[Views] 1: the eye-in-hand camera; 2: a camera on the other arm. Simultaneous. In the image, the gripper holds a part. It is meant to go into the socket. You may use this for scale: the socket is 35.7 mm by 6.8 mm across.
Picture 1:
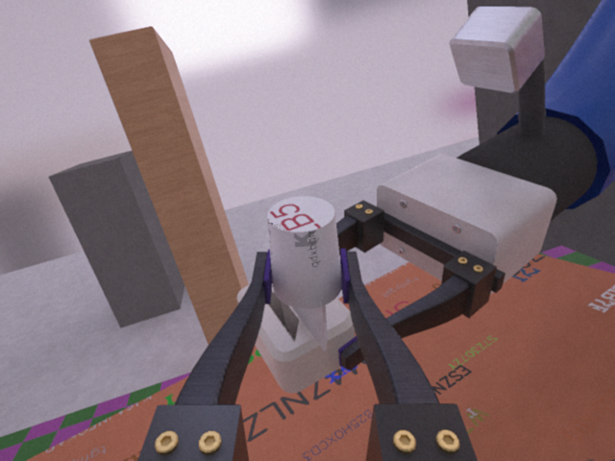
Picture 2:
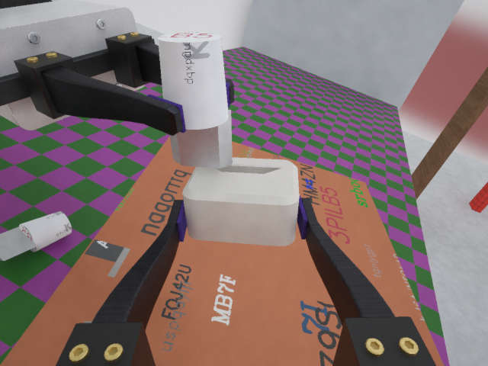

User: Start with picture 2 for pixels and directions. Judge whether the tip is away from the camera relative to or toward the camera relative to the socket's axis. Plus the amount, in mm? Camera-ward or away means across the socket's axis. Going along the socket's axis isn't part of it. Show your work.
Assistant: Picture 2: tip at [201, 165], socket at [243, 168]
Picture 1: tip at [311, 326], socket at [281, 308]
Let g be the gap along the axis, d the offset away from picture 2's camera, and s the offset to the right in picture 2
s ≈ -18.7 mm
In picture 2 it looks 1.7 mm out along the axis: 0.88 g + 0.47 d + 0.04 s = 1.7
In picture 1 it looks 9.9 mm across the axis (right is positive): -0.87 d - 0.5 s = 9.9
Solving: g = 3.1 mm, d = -0.6 mm
Answer: Toward, 0.6 mm
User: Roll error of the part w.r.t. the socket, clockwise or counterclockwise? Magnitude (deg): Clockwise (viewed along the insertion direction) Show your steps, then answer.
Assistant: Across its tip, its midline runs from [174, 163] to [229, 167]
Matched to the socket, that would run from [174, 163] to [229, 166]
So it's rolled about 1° clockwise
Answer: Clockwise, 1°
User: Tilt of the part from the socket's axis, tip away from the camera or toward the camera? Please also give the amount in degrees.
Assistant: Away, 3°
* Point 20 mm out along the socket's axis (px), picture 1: [274, 273]
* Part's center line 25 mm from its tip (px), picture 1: [307, 277]
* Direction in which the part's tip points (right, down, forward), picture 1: [0.07, 0.83, 0.55]
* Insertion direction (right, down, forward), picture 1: [0.11, 0.81, 0.58]
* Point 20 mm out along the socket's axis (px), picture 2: [243, 126]
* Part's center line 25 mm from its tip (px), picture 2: [196, 110]
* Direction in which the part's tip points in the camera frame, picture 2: [0.00, 0.83, 0.56]
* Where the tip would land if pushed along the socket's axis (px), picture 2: [202, 171]
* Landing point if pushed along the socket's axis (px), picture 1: [312, 332]
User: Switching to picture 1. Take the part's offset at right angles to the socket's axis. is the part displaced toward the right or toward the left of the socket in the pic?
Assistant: toward the right
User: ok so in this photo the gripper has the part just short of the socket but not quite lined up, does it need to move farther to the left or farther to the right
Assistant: farther to the left
